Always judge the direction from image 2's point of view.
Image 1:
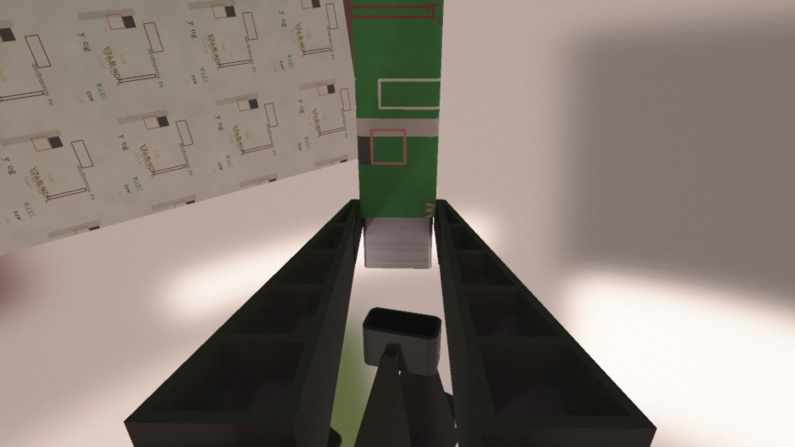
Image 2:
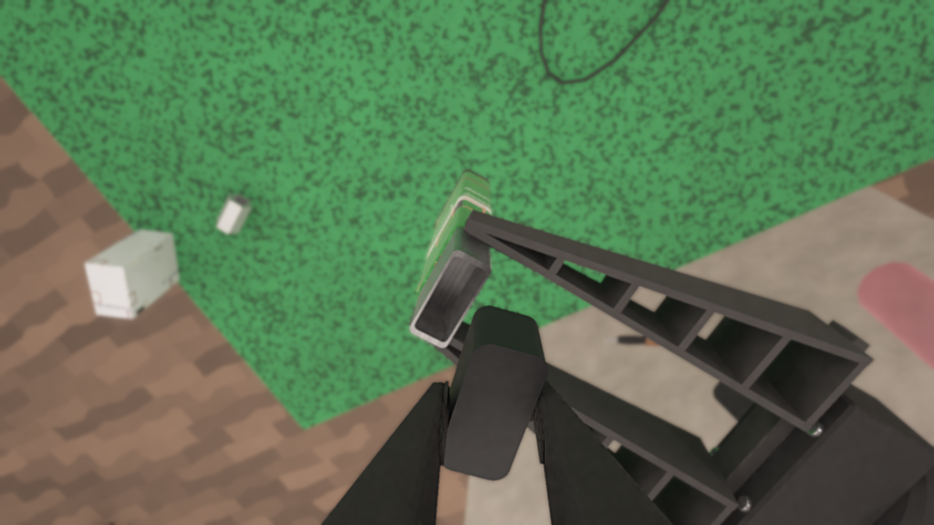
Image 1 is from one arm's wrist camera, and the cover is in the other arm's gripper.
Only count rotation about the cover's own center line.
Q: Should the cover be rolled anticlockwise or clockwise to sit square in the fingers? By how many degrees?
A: anticlockwise, 18°
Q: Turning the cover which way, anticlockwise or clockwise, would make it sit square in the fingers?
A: anticlockwise
